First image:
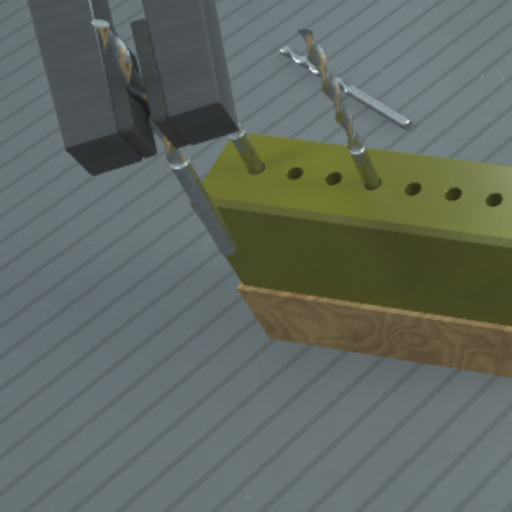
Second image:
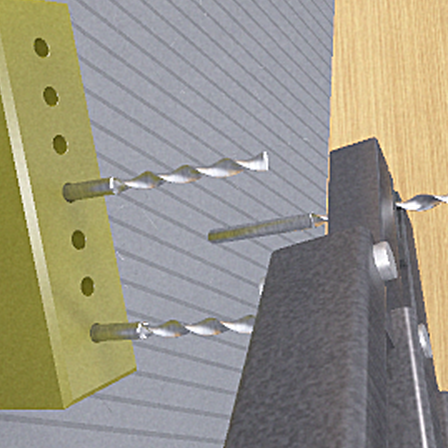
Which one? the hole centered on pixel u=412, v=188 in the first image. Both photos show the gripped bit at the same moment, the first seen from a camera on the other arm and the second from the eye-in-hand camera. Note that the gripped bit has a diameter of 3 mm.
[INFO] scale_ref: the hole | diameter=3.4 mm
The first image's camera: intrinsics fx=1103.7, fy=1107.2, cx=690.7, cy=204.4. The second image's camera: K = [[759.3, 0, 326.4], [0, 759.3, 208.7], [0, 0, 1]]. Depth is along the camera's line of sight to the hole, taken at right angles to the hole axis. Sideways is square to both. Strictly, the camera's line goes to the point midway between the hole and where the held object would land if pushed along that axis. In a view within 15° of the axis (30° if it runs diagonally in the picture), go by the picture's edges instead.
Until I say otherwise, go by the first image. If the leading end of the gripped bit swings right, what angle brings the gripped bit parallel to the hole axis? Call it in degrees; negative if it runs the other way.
2

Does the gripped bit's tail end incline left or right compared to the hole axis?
right

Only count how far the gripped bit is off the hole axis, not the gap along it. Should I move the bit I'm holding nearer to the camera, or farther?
I should move it farther.

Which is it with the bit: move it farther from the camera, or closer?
Move it farther from the camera, 3.6 mm.
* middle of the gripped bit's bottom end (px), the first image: (229, 249)
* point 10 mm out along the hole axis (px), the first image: (398, 154)
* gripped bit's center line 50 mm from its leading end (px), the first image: (109, 38)
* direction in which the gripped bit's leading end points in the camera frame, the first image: [0.02, 0.63, 0.77]
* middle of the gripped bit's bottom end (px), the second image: (211, 237)
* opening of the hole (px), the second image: (60, 144)
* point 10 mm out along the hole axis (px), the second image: (105, 136)
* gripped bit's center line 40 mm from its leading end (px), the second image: (394, 206)
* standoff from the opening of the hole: 9.8 mm
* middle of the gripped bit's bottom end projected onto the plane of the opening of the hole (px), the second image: (171, 241)
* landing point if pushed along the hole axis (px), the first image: (249, 281)

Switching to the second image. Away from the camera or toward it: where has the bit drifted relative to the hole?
Away from it
